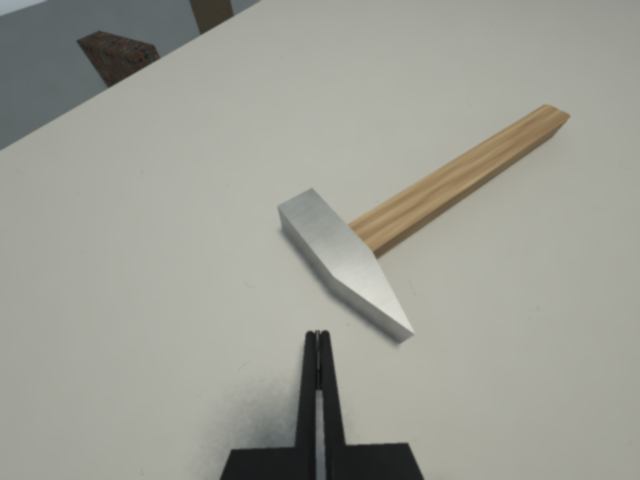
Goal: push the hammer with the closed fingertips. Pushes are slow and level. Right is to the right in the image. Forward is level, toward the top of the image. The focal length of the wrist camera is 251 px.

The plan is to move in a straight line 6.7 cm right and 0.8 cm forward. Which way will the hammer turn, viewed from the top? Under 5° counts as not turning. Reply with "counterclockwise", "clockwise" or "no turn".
counterclockwise

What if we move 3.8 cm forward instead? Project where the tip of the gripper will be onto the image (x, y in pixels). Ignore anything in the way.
(318, 273)

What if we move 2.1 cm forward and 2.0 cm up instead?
(319, 288)

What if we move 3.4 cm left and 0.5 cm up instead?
(244, 345)
